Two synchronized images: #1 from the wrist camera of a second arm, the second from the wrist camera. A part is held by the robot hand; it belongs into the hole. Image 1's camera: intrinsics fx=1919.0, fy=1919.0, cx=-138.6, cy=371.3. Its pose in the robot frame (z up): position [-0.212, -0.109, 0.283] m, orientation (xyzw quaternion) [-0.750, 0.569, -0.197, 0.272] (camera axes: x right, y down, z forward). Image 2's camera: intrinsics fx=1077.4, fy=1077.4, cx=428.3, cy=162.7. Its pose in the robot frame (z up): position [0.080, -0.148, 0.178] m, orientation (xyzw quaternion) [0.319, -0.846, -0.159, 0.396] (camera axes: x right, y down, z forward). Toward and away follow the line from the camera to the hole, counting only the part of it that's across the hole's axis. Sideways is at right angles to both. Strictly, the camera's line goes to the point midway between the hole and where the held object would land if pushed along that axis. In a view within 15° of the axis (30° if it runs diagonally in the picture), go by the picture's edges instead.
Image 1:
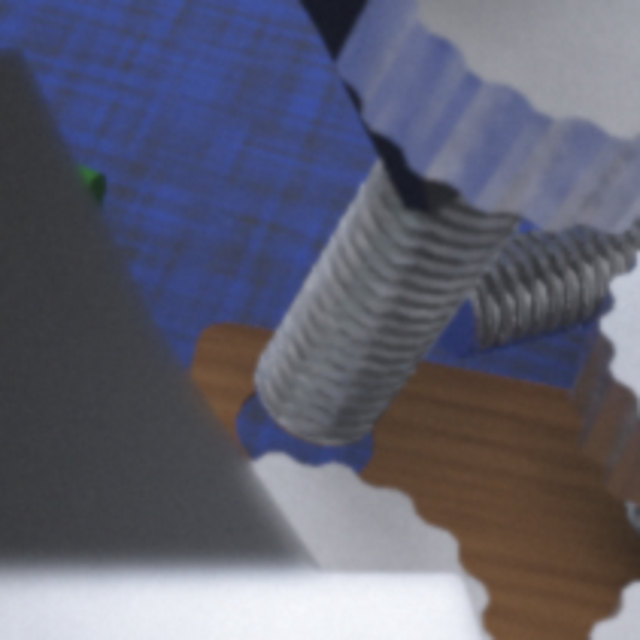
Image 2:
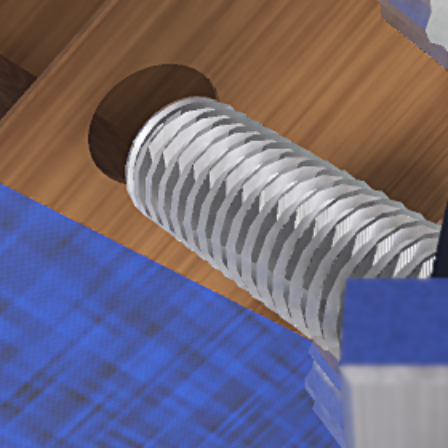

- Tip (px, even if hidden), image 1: [315, 394]
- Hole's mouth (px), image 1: [305, 431]
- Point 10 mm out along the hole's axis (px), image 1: [316, 390]
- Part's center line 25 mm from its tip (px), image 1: [381, 293]
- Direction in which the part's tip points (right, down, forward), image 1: [-0.17, 0.57, 0.80]
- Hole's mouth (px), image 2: [156, 126]
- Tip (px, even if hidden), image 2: [183, 158]
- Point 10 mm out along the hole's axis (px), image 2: [185, 161]
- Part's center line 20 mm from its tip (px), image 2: [267, 213]
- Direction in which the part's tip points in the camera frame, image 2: [-0.70, -0.37, 0.61]
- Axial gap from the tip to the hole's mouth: 9.2 mm
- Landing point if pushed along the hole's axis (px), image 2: [157, 126]
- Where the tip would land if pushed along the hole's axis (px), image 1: [305, 431]
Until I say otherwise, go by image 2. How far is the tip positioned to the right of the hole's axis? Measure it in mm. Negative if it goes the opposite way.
0.0
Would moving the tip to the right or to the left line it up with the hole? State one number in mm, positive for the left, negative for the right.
0.0
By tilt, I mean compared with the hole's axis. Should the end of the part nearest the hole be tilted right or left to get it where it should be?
right
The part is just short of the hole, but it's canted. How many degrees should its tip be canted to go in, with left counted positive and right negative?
-11.4°
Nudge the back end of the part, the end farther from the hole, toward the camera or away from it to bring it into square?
Away from it
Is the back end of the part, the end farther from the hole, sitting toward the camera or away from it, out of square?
Toward the camera
